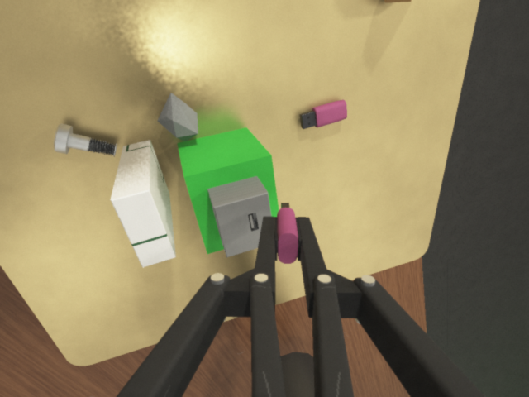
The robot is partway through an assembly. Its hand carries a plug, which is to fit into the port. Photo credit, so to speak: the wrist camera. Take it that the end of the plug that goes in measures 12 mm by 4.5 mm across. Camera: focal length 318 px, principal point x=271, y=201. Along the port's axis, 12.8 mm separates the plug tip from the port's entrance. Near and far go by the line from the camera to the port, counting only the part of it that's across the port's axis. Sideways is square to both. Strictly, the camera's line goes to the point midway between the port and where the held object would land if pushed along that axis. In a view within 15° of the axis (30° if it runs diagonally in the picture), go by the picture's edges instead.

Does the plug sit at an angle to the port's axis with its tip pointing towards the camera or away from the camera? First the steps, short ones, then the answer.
Tip at x=284, y=212
30 mm back along its center line: x=287, y=238
If it were straight, that would be at x=306, y=242
The difference has a component of 11.2 px towards the camera
At about 1.56 px/mm, that's 11.2 / 1.56 = 7.2 mm
Its back end leans asin(7.2 / 30) = 14° that way, so its tip points away from the camera
Answer: Away
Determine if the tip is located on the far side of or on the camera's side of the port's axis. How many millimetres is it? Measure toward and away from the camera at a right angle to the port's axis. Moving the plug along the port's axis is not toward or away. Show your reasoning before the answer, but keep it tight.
Tip at x=284, y=212, port at x=253, y=222
Gap along the axis ≈ 12.8 mm
Pushed straight in, it lands at x=277, y=201
Its miss has a component of 5.3 px towards the camera
Scale that way ≈ 1.37 px/mm
Offset = 5.3 / 1.37 = 3.9 mm
Answer: Camera's side, 3.9 mm
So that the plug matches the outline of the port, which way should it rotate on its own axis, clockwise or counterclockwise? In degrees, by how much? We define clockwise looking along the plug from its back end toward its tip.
Counterclockwise, 9°
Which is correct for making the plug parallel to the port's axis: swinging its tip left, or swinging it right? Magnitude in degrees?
Left, 13°
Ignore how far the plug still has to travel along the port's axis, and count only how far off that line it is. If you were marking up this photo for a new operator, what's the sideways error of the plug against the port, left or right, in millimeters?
Right, 18.5 mm
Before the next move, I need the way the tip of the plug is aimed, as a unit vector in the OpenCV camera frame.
[0.00, -0.38, 0.92]
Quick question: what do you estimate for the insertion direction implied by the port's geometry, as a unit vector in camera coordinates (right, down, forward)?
[-0.31, -0.47, 0.83]
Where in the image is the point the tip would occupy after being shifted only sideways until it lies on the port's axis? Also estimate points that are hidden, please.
x=259, y=233
